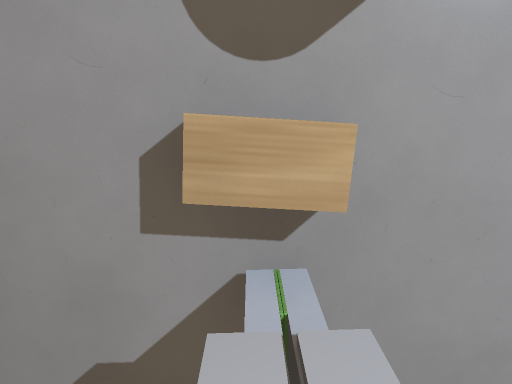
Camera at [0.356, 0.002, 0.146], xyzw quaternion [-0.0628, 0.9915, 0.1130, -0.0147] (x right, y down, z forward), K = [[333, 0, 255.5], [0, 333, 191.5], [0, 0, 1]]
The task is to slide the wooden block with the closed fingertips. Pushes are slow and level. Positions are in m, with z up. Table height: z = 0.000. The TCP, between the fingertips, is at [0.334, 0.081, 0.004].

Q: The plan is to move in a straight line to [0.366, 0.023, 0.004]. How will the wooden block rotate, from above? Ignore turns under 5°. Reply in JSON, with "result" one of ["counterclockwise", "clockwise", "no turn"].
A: {"result": "clockwise"}

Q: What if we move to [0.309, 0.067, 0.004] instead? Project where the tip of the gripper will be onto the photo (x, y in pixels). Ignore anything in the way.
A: [333, 270]
